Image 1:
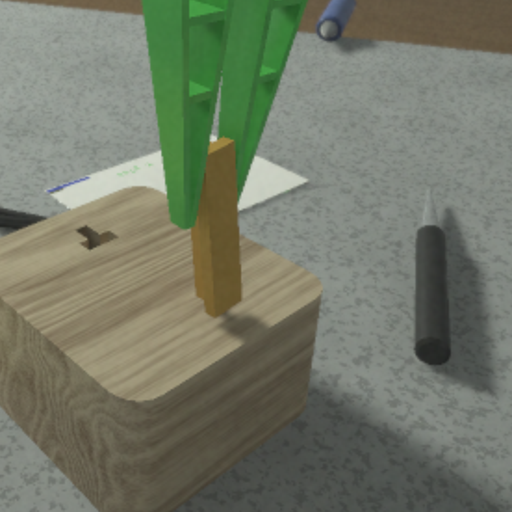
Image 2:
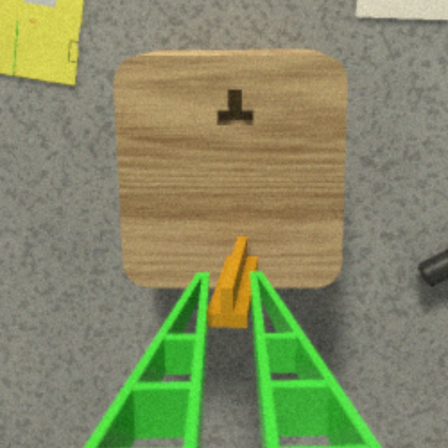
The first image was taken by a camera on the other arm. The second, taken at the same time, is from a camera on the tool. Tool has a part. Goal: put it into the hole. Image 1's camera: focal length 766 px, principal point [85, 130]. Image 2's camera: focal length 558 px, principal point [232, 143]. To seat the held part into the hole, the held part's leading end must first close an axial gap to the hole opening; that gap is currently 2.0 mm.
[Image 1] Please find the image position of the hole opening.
[92, 235]

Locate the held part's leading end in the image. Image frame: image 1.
[214, 301]

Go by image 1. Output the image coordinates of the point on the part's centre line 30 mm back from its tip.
[206, 178]

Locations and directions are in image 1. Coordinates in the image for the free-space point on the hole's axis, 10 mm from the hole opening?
[92, 201]

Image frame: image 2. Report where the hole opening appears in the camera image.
[235, 107]

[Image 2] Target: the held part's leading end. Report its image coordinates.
[242, 251]

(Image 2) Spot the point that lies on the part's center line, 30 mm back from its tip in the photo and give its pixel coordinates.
[230, 293]

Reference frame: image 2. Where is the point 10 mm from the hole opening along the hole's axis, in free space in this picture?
[234, 113]

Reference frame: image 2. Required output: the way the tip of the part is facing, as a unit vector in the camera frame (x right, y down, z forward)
[0.11, -0.12, 0.99]

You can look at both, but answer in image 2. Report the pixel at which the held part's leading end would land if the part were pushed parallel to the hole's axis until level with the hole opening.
[242, 248]

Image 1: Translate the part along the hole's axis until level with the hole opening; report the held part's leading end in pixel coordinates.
[213, 308]

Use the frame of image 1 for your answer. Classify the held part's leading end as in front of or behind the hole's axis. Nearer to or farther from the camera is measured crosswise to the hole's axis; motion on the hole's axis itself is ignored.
In front

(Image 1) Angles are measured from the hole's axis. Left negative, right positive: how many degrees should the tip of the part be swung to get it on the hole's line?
-7°
